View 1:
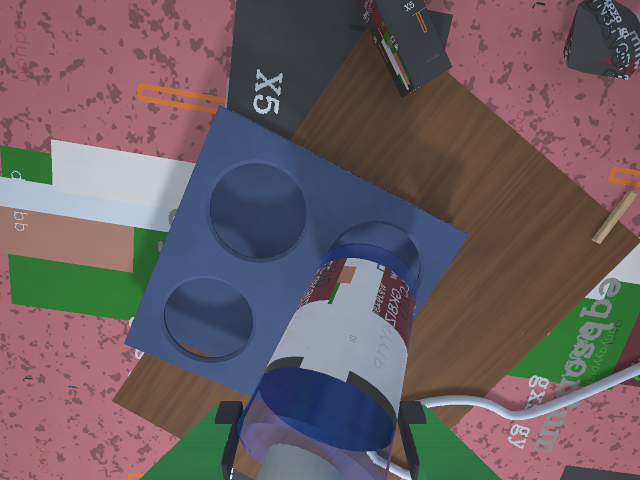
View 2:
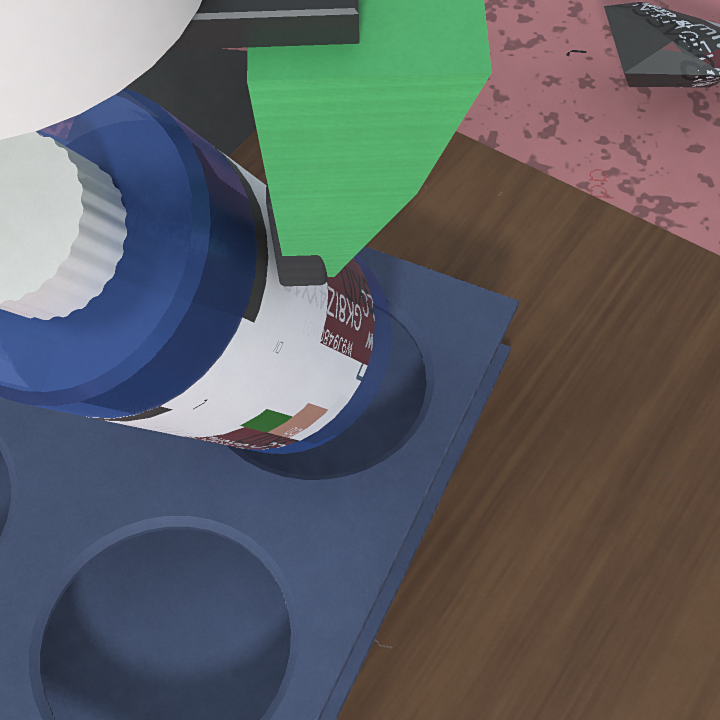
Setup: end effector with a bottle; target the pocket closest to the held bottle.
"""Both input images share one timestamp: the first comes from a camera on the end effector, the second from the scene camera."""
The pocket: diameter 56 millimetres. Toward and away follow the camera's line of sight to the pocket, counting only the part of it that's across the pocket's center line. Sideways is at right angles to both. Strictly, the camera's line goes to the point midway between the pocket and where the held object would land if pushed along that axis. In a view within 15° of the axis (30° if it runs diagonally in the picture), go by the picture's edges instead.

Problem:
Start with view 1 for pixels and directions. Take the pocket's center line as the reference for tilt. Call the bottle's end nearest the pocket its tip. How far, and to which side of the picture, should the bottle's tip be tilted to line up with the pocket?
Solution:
26° to the left
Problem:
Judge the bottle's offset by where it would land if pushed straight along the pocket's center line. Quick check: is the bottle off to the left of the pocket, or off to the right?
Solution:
It's off to the left.
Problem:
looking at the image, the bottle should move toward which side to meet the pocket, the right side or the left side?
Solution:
the right side
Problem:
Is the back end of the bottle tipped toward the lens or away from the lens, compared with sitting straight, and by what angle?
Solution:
Away from the lens, 13°
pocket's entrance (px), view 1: [374, 269]
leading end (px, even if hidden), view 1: [367, 281]
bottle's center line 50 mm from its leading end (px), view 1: [341, 356]
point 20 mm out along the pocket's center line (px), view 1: [380, 282]
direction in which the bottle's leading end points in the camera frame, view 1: [0.33, -0.57, 0.75]
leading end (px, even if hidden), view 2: [287, 342]
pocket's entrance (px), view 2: [317, 375]
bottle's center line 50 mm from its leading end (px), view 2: [187, 297]
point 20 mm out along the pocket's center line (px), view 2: [313, 330]
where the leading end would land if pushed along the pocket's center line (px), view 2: [292, 378]
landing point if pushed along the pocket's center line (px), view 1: [363, 270]
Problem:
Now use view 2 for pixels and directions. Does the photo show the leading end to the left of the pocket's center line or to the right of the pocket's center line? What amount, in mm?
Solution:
left, 6.5 mm
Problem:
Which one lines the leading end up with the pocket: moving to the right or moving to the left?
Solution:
right
